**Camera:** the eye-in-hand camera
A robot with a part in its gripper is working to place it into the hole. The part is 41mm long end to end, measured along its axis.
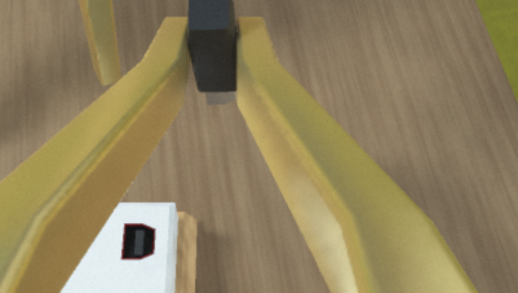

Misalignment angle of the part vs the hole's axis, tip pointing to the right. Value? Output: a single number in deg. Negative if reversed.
3
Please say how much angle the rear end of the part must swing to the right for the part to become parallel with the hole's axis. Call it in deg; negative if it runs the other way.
3
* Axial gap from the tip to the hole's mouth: 22.9 mm
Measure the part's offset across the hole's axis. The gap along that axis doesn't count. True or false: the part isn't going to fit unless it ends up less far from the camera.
True
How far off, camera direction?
27.7 mm too far from the camera.
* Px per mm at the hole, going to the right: 3.8
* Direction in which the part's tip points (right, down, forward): [0.06, 0.56, 0.83]
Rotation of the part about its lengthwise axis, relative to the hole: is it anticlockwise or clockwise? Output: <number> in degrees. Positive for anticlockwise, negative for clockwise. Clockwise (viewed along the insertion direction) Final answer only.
0
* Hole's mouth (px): (138, 241)
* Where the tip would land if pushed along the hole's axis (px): (223, 126)
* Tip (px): (221, 91)
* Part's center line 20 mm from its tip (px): (216, 55)
